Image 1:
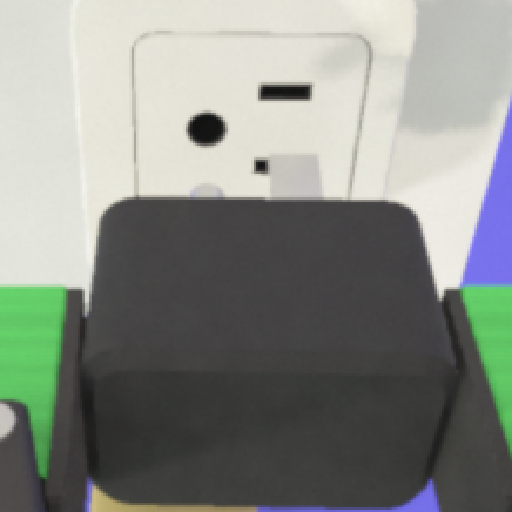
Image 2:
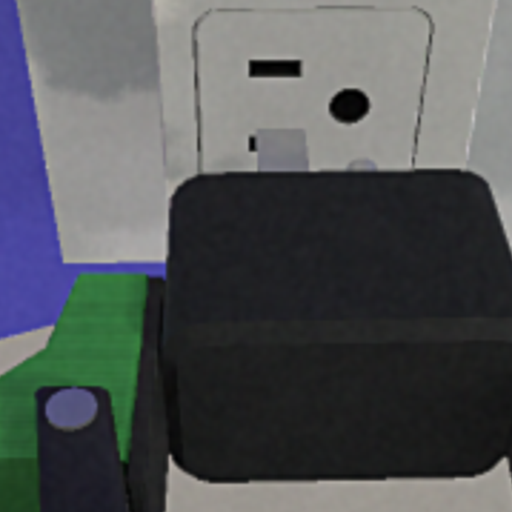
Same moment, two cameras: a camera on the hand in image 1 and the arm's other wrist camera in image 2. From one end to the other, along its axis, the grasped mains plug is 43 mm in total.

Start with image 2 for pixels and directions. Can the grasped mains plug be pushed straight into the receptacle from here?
Yes. It's lined up and straight, so slide it straight in.
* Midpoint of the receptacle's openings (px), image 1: (246, 130)
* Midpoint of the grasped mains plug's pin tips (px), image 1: (250, 195)
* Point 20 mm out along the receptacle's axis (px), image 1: (251, 214)
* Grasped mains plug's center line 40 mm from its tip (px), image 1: (262, 422)
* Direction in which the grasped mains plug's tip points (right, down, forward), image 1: [0.03, -0.71, 0.71]
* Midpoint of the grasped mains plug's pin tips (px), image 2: (317, 171)
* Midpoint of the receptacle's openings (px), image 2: (309, 106)
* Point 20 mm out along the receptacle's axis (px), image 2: (319, 189)
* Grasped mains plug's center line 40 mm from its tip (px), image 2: (344, 394)
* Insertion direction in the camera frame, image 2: [-0.02, -0.71, 0.71]
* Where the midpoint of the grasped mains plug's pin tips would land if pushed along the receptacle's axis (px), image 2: (309, 107)
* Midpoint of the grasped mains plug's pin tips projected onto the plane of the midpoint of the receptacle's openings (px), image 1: (247, 130)
